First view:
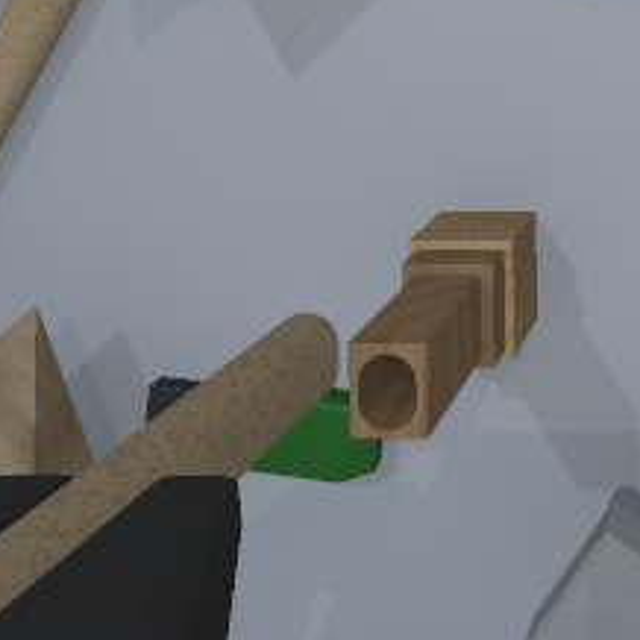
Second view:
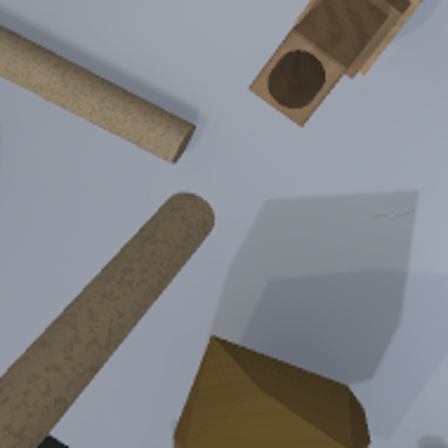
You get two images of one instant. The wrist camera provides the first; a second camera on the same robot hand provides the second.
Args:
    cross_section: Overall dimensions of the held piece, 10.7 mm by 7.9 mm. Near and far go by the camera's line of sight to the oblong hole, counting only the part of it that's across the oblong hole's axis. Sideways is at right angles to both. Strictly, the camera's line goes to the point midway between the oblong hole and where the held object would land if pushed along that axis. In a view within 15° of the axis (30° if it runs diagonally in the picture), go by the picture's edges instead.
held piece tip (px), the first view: (306, 356)
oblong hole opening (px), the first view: (387, 392)
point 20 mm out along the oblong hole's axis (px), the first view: (331, 461)
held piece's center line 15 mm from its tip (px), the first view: (248, 406)
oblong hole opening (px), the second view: (296, 79)
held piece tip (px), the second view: (184, 221)
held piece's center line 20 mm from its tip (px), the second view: (109, 307)
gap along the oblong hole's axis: 25 mm
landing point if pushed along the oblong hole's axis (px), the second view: (250, 146)
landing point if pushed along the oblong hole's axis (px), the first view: (380, 285)

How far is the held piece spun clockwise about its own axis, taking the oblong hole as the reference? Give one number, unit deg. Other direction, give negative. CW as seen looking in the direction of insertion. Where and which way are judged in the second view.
0

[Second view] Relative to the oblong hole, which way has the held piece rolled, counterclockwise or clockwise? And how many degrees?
0°

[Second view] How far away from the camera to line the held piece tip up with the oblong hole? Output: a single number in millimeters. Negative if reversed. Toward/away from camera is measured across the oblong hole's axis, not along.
-16

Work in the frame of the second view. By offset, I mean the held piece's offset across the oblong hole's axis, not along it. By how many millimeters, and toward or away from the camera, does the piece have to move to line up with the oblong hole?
16 mm toward the camera.

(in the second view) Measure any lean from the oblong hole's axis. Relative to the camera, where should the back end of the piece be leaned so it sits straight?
Toward the camera

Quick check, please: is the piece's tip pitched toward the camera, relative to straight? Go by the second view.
Yes

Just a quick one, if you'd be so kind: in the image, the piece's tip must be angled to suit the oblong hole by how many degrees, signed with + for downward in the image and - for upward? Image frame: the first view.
-3°

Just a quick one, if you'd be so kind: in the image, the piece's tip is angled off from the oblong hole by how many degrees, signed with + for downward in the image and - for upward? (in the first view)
+3°
